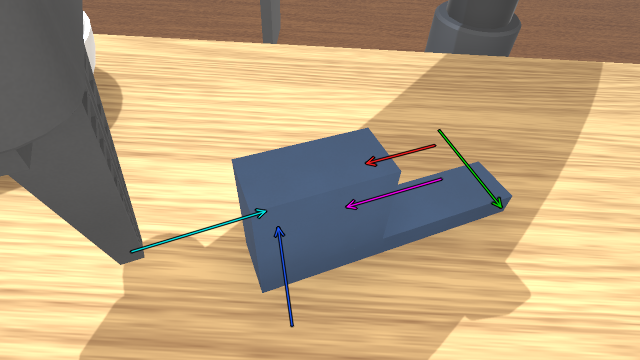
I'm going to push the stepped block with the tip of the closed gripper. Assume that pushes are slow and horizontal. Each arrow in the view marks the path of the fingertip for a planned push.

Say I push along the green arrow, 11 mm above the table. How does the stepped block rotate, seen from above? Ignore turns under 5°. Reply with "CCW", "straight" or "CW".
CW
